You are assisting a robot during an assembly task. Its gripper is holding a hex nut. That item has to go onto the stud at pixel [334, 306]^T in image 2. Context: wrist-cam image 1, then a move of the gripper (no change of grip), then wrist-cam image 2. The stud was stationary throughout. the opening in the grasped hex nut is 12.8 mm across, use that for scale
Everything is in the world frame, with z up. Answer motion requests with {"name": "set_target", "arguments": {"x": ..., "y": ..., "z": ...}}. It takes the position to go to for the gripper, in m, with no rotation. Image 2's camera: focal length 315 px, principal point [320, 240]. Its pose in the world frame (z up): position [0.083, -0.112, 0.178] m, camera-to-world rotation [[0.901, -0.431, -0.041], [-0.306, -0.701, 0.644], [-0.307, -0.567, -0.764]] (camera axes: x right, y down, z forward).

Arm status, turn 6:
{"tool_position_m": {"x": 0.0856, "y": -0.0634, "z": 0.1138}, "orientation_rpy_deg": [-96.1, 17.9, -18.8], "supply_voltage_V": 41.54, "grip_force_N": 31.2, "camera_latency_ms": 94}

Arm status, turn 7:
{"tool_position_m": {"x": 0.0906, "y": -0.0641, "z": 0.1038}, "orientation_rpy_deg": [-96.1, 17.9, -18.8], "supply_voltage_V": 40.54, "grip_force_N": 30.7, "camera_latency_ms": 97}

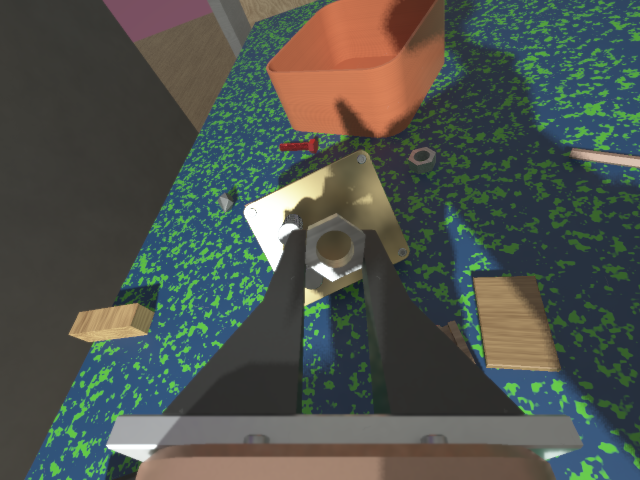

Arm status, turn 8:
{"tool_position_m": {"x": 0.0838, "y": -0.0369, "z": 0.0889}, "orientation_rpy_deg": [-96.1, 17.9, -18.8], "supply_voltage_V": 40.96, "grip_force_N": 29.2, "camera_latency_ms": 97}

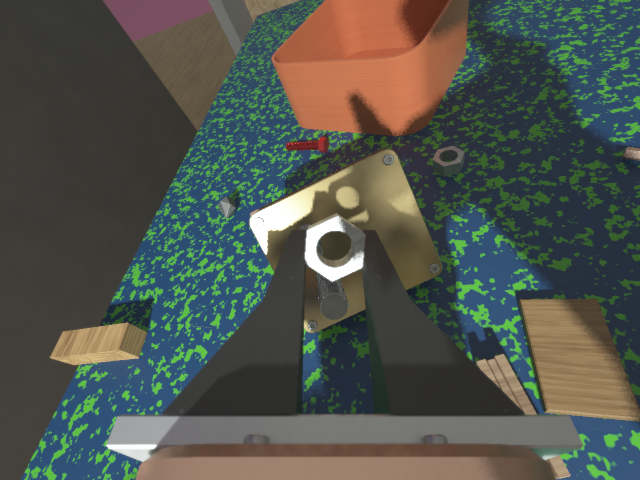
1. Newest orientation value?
[-96.1, 17.9, -18.8]

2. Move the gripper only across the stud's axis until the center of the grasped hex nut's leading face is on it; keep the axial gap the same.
{"name": "set_target", "arguments": {"x": 0.0729, "y": -0.0532, "z": 0.0691}}
